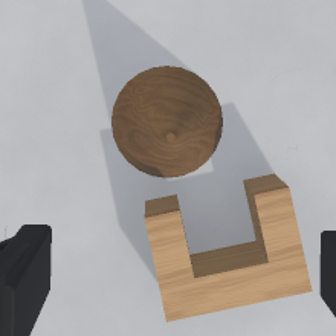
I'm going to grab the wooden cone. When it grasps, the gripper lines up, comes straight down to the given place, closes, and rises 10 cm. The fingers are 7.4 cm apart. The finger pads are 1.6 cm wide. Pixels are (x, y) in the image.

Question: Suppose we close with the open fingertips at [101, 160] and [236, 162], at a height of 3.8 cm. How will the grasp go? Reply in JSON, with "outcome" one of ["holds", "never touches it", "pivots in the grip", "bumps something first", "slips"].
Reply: {"outcome": "slips"}
